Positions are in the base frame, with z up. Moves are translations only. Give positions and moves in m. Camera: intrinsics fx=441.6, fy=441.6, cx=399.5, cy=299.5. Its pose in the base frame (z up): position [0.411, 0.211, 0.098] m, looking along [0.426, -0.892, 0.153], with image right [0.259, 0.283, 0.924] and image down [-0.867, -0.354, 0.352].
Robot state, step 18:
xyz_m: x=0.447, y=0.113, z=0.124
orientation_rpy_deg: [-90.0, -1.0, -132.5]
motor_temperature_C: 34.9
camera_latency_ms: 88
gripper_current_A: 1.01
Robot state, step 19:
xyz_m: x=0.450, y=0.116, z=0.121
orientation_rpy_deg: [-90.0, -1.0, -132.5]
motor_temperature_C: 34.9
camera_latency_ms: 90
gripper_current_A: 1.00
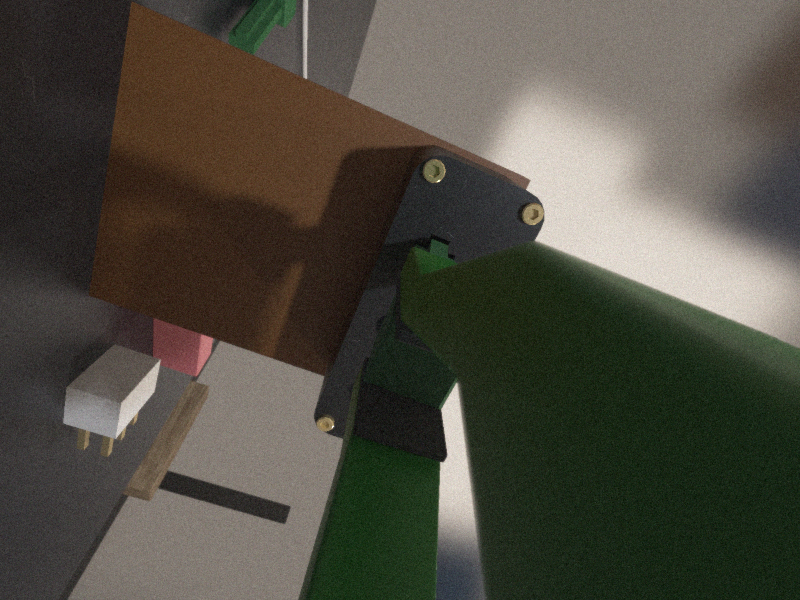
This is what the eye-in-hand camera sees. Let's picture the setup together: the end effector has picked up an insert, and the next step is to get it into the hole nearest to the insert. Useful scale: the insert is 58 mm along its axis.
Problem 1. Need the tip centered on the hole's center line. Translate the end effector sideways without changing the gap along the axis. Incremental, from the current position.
x=0.000, y=0.000, z=0.000

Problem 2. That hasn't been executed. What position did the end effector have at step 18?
x=0.447, y=0.113, z=0.124

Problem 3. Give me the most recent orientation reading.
[-90.0, -1.0, -132.5]

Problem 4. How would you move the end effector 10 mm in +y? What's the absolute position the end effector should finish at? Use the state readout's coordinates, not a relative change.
x=0.450, y=0.126, z=0.121
